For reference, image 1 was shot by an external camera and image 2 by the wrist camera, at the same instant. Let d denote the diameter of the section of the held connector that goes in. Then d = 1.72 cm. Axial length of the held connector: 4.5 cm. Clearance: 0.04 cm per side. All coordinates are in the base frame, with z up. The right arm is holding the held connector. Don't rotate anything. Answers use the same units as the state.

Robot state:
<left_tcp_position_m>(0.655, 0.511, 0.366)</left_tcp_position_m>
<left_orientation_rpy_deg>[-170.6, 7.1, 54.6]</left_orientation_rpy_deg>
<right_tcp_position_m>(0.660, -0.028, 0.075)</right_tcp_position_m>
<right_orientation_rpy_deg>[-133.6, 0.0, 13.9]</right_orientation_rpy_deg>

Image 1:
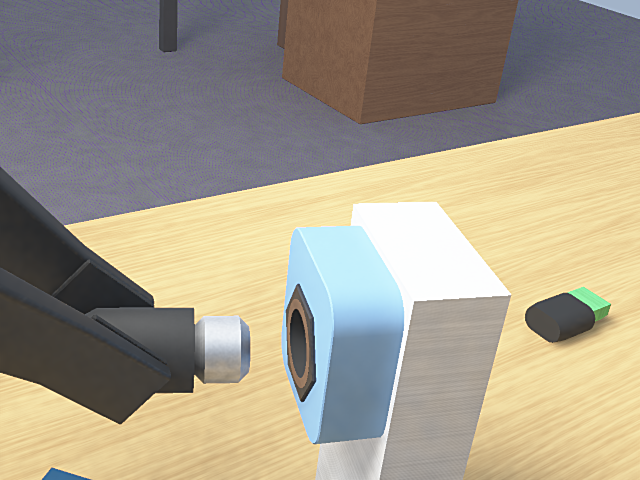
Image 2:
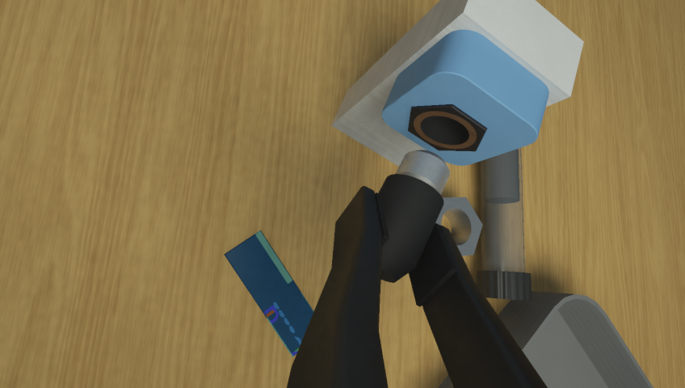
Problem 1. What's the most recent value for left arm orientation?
[-170.6, 7.1, 54.6]
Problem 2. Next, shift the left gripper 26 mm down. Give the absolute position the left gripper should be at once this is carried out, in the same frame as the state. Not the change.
(0.655, 0.511, 0.340)
